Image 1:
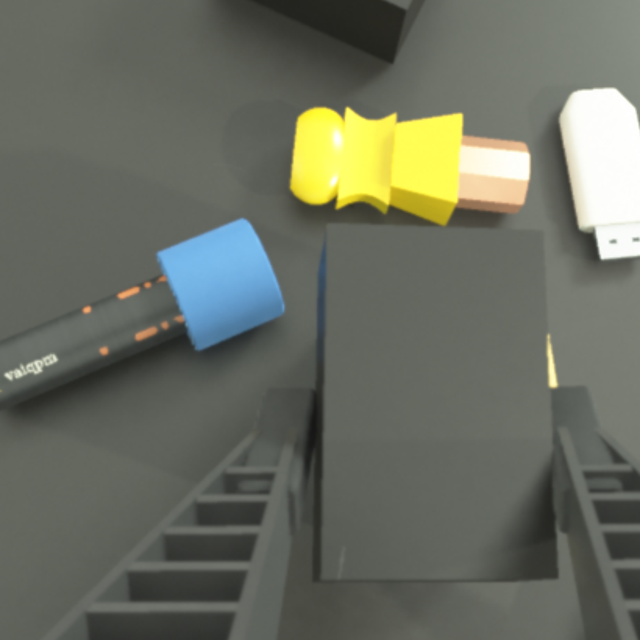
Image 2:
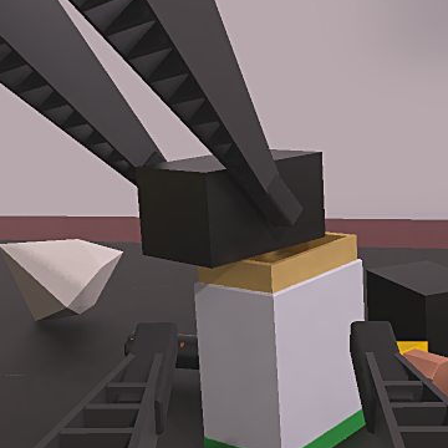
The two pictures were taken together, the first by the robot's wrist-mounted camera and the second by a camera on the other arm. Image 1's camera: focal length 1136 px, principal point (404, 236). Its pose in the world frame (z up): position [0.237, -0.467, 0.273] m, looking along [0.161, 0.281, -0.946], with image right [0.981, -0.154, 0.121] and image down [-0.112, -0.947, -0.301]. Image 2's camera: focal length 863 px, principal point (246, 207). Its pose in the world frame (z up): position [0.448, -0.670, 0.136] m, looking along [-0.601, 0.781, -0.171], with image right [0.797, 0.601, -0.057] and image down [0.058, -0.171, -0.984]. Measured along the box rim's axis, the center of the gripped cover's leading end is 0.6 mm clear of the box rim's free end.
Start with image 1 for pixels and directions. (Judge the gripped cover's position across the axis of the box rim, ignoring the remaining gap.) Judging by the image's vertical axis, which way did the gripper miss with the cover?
Down
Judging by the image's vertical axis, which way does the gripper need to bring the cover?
Up
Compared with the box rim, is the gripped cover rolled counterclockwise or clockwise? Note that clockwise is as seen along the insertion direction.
clockwise
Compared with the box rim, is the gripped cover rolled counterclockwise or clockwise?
clockwise
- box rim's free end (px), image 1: (469, 366)
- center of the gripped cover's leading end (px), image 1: (413, 423)
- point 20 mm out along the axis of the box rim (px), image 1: (490, 343)
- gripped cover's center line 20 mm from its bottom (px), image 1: (429, 405)
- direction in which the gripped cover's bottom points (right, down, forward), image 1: [-0.12, 0.30, 0.95]
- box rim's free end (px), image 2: (279, 245)
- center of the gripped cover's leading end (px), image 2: (235, 245)
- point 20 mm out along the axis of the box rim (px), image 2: (276, 188)
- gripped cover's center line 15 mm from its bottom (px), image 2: (233, 203)
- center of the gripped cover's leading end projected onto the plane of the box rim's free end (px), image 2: (236, 247)
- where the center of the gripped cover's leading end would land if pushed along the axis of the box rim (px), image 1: (413, 423)
